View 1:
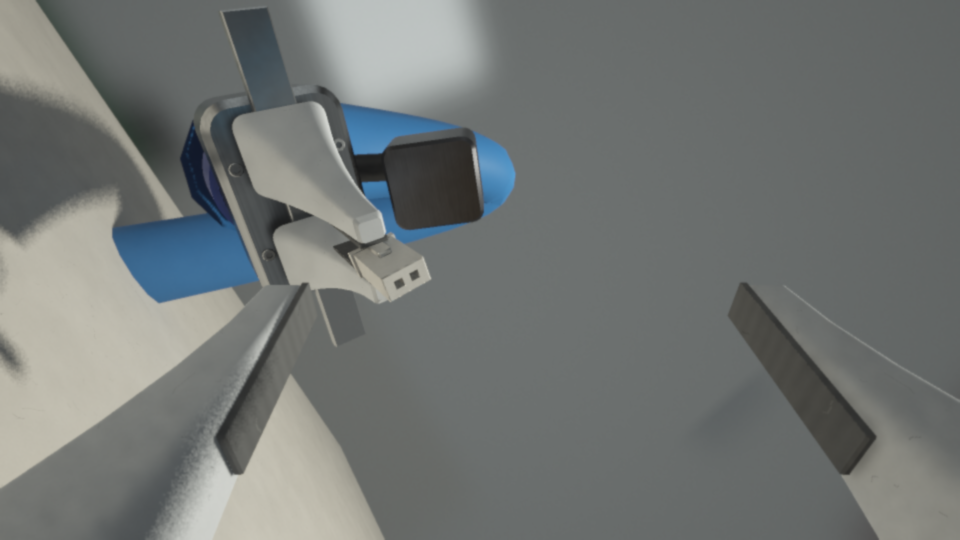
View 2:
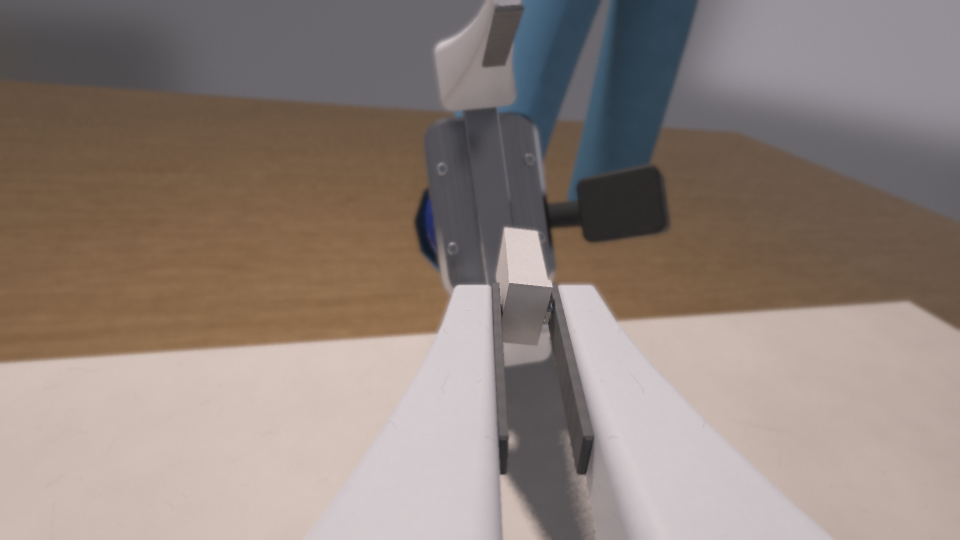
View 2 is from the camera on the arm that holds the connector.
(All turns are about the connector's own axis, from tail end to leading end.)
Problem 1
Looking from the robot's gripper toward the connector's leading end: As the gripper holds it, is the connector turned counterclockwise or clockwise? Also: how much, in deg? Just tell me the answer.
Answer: 7.3° clockwise
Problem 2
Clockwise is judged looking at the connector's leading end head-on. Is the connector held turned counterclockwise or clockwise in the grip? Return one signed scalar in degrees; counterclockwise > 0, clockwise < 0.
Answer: 7.3
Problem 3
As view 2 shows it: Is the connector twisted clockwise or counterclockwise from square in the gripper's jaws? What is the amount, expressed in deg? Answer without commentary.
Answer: 7.3° clockwise
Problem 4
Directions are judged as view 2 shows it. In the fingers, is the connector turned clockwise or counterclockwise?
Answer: Clockwise
